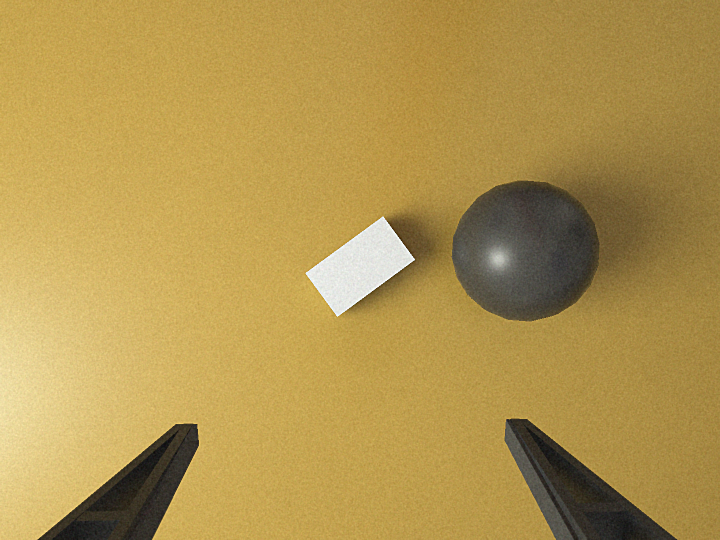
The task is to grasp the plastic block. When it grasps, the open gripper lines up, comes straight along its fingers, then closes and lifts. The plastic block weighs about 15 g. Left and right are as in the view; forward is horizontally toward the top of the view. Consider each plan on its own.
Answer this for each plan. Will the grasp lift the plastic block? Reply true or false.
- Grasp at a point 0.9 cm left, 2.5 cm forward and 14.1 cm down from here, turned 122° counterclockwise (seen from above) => true
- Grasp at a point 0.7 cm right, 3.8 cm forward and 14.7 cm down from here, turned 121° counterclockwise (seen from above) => true
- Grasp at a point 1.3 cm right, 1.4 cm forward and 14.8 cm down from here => false
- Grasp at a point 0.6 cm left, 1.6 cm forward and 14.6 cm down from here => false
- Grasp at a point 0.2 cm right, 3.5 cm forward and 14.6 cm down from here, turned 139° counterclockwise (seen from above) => true
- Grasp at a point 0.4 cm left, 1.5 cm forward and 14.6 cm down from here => false
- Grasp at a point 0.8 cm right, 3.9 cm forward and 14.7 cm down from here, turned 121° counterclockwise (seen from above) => true
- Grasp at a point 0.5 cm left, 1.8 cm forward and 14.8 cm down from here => false
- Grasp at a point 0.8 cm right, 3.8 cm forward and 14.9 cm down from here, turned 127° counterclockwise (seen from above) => true
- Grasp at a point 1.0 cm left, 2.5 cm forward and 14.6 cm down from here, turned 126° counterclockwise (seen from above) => true
